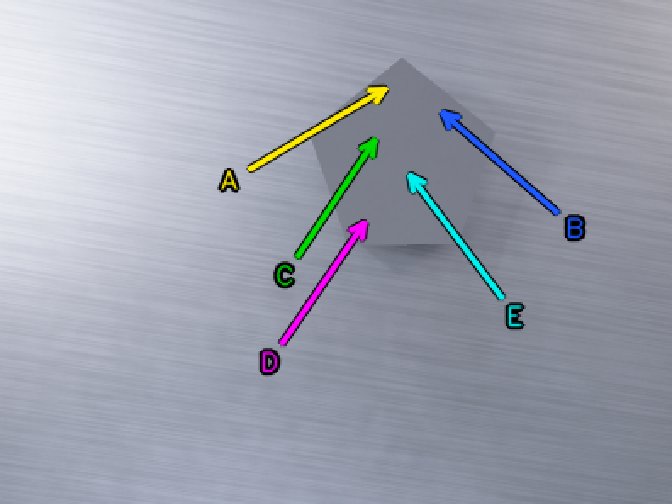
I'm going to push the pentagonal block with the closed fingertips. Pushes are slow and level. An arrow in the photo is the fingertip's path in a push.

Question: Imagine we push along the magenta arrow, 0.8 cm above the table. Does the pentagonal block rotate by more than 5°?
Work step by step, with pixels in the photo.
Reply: The push goes from (282, 343) to (364, 223).
In the photo, it goes mostly up.
The center of mass is at (402, 166).
The push's line passes through the center of mass.
Pushing up, through the center of mass, slides it with almost no turn.
Answer: No.
